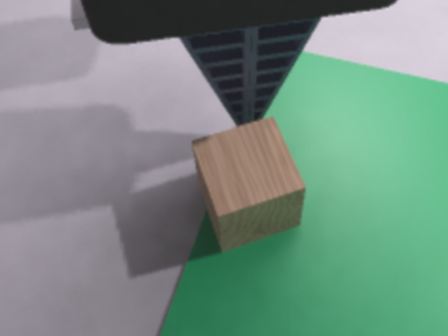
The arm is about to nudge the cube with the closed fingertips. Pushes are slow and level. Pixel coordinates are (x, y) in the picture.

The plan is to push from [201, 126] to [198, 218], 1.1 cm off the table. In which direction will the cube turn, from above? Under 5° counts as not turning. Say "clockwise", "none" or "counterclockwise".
counterclockwise

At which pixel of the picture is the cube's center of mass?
[247, 184]

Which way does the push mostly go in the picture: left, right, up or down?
down
